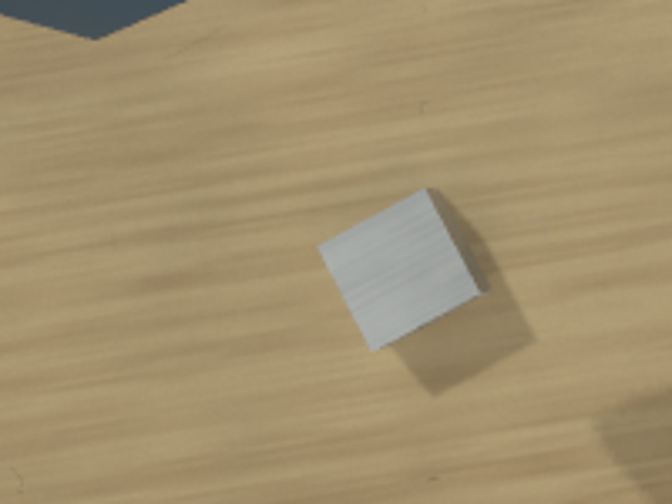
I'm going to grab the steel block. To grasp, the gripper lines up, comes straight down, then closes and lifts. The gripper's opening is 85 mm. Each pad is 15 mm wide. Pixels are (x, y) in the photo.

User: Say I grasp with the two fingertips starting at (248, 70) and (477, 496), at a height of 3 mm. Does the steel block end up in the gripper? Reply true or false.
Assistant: true
